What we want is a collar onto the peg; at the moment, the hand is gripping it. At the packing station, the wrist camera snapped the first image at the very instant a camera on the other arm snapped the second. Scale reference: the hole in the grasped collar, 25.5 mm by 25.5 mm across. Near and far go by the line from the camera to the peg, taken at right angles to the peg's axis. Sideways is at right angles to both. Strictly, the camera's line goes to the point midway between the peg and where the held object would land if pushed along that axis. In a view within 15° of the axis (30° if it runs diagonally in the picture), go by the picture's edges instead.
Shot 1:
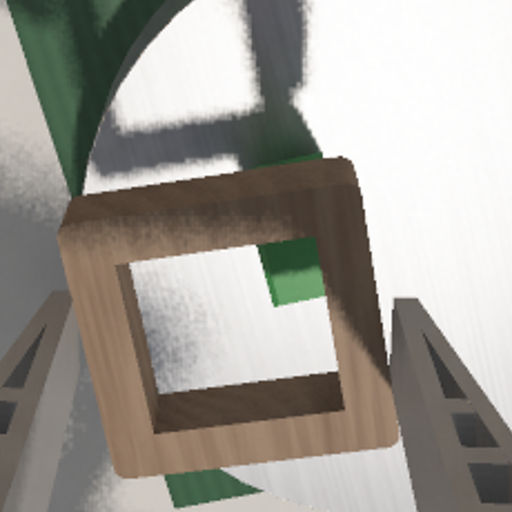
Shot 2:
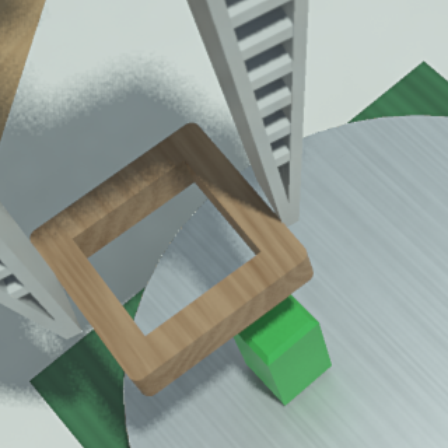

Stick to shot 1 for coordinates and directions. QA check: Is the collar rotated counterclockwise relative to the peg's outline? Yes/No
No
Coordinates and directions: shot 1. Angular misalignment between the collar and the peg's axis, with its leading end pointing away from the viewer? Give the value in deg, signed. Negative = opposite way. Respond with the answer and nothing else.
+1
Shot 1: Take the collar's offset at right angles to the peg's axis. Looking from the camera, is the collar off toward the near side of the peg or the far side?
Near side
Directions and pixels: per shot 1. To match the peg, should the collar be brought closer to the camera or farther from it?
Farther
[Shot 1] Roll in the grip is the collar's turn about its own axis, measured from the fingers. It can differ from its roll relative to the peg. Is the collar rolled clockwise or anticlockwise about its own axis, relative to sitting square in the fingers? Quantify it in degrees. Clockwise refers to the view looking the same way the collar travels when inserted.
10° anticlockwise
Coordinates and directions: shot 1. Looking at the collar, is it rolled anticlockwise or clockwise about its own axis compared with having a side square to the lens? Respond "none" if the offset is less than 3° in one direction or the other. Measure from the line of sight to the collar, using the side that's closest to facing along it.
Anticlockwise
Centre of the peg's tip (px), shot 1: [305, 266]
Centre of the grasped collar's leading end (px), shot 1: [232, 302]
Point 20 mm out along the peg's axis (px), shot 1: [317, 342]
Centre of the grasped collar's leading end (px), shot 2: [176, 265]
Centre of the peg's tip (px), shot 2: [271, 319]
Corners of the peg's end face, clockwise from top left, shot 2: [232, 318], [274, 283], [310, 320], [267, 356]
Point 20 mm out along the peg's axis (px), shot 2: [254, 277]
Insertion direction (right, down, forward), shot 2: [0.12, 0.41, 0.90]
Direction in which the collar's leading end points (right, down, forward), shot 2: [0.14, 0.42, 0.90]
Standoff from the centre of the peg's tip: 23.0 mm
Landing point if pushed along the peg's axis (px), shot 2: [201, 313]
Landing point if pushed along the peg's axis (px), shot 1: [230, 220]
